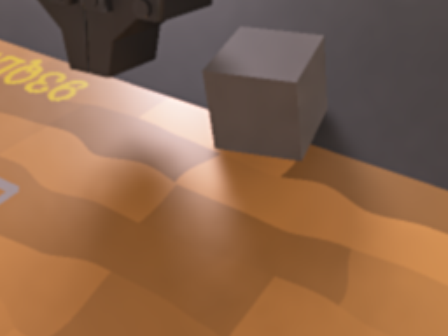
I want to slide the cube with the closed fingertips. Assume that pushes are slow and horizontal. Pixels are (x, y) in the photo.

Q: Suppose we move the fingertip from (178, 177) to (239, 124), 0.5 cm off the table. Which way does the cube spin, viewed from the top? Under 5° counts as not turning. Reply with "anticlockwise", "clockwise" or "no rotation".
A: clockwise
